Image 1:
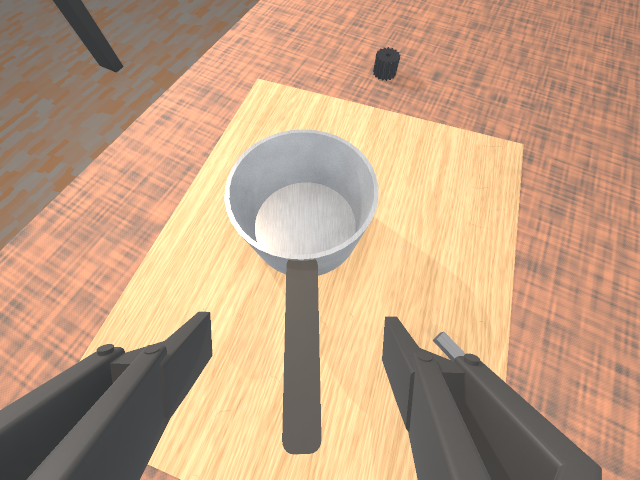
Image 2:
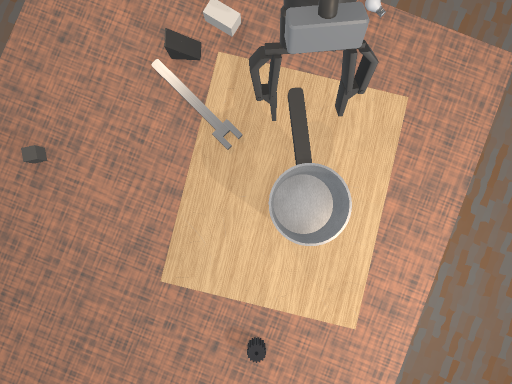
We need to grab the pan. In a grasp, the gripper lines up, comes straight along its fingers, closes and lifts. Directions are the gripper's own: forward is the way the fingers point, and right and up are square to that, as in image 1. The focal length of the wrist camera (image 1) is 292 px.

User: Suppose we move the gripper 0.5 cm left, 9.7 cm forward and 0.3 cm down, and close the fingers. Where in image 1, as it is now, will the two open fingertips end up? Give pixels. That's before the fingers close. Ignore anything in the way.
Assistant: [252, 274] and [351, 276]

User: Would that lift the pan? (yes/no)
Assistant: yes

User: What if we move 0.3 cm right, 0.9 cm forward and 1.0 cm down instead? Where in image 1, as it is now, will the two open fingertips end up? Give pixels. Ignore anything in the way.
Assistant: [224, 344] and [383, 348]

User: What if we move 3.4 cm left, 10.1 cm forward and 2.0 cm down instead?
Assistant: [217, 291] and [313, 294]

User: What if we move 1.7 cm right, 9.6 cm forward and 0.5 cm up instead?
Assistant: [280, 266] and [381, 268]

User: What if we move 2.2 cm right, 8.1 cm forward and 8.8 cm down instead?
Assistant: [284, 387] and [383, 389]
